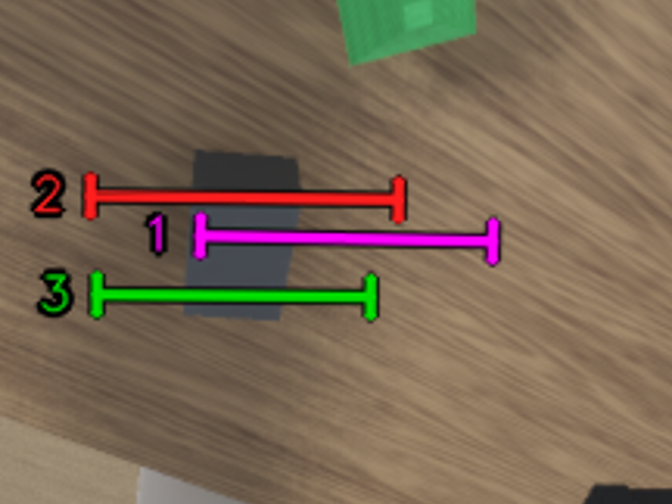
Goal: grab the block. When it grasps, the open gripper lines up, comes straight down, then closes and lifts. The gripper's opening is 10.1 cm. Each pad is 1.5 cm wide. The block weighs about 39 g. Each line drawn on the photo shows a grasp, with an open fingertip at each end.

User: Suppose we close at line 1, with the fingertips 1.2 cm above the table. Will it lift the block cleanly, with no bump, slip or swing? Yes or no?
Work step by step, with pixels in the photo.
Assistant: Open fingertips: (200, 235) and (492, 241)
Way in: a finger hits the block at (198, 235).
Answer: No
